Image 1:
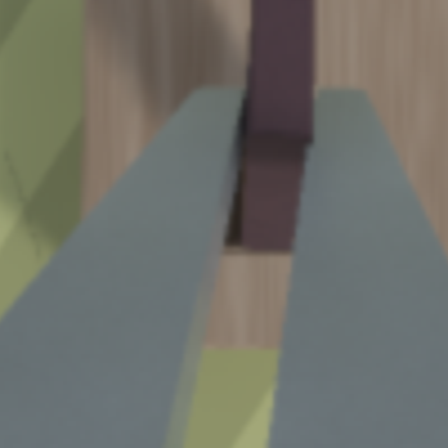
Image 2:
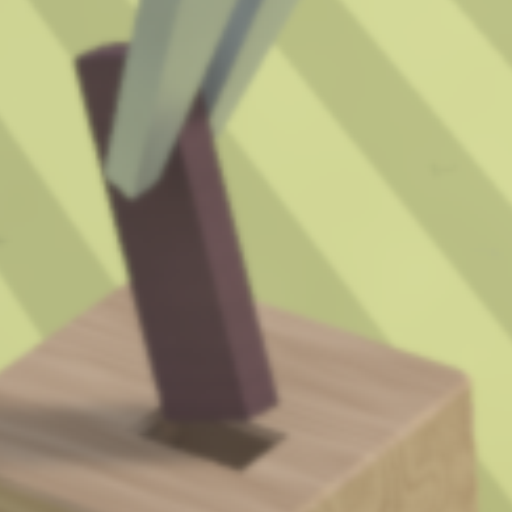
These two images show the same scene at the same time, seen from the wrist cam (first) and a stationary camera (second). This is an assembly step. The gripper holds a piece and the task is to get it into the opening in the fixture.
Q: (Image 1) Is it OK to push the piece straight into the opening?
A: No. Tilt the piece's rear end 7° left and 17° down in the image, pivoting on its tip. Move the piece 1.6 mm left and 1.4 mm up in the image. Then slide it straight in.
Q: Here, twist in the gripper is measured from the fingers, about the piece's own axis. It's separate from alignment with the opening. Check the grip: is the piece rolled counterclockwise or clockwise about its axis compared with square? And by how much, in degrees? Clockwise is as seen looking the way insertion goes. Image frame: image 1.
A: 1° counterclockwise
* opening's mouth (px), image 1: (257, 180)
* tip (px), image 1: (267, 192)
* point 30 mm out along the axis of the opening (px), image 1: (230, 189)
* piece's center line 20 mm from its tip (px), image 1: (272, 147)
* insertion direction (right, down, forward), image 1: [-0.02, 0.02, 1.00]
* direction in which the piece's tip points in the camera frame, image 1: [-0.13, 0.32, 0.94]
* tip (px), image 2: (221, 413)
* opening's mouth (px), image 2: (207, 433)
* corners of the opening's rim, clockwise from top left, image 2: (136, 429), (176, 400), (278, 436), (239, 466)
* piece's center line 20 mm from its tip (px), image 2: (185, 267)
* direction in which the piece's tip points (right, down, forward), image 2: [0.23, 0.92, 0.32]
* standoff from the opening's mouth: 2.6 mm
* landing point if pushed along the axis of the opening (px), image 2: (223, 430)
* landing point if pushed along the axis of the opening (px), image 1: (269, 191)
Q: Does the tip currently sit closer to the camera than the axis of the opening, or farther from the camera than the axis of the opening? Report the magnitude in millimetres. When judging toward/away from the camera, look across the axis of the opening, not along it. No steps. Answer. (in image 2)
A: 0.3 mm farther
